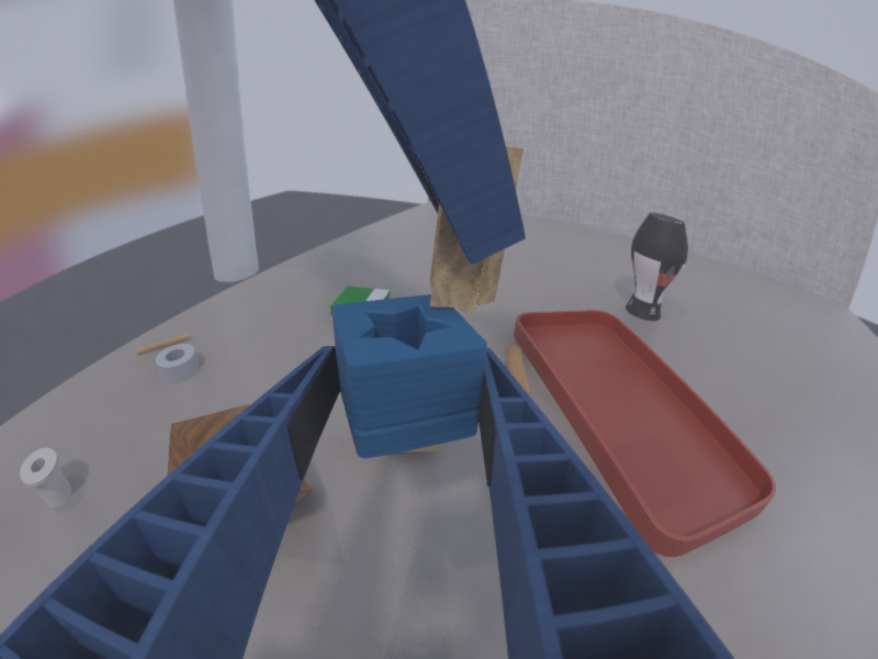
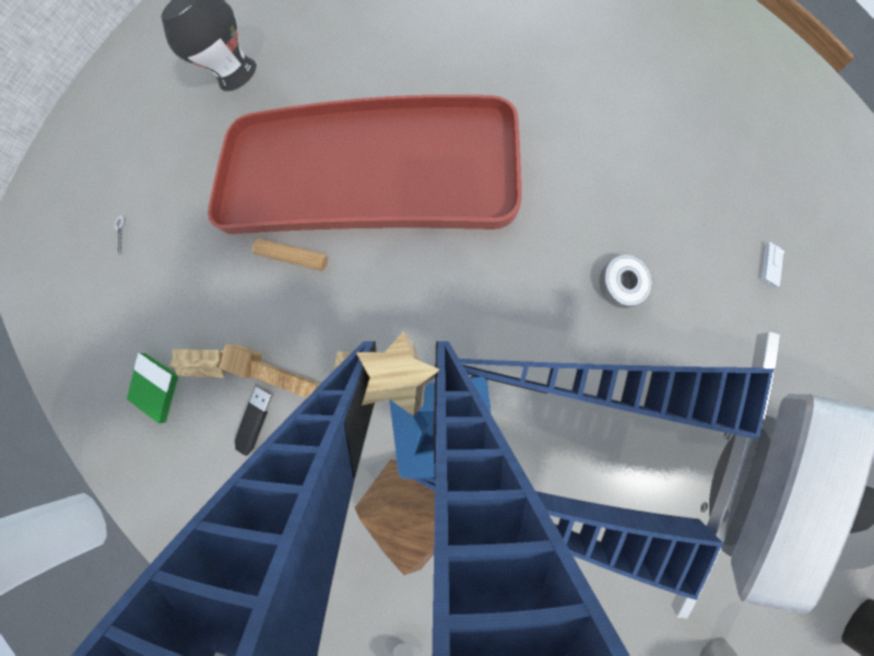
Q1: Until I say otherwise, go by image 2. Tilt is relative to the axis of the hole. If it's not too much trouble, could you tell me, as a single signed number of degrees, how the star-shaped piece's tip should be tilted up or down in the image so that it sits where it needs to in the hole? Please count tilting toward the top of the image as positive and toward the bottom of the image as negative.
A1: +3°

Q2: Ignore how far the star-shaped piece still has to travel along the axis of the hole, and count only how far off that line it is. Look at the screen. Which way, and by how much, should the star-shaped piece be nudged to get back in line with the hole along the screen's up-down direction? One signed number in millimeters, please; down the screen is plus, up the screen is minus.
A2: +17.0 mm

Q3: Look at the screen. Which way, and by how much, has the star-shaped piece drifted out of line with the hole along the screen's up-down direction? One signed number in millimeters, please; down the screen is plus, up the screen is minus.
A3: -17.0 mm

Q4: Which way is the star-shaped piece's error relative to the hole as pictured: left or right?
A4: Left

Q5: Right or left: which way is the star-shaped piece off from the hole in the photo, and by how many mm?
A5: Left, 10.3 mm

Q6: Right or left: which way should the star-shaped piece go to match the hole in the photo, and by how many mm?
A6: Right, 10.3 mm

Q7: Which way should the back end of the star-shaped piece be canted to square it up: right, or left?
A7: It should be canted left.
